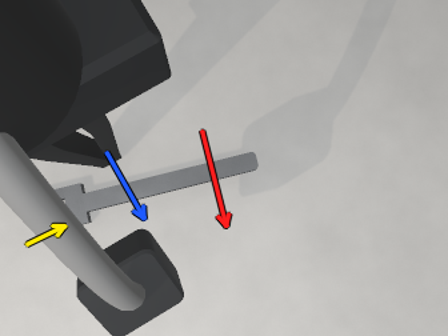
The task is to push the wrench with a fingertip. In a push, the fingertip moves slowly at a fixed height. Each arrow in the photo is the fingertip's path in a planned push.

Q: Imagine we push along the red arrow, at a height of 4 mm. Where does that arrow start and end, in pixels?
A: From [202, 131] to [226, 226]

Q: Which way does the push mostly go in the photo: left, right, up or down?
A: down

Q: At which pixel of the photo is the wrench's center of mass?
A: [141, 189]

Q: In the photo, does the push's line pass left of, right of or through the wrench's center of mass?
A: Right of it

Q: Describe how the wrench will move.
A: It slides, and turns clockwise by about 35° (seen from above).
